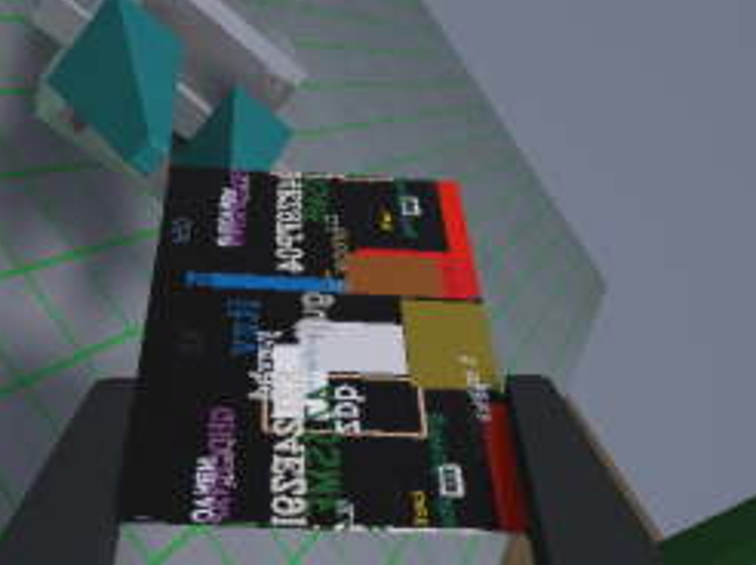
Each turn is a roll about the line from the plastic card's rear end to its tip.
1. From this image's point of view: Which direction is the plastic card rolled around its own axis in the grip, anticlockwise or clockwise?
Clockwise
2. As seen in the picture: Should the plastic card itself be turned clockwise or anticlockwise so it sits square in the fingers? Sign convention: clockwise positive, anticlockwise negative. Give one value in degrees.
-5
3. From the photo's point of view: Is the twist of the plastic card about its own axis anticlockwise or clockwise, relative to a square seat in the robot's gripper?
Clockwise
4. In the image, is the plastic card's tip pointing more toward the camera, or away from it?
Away
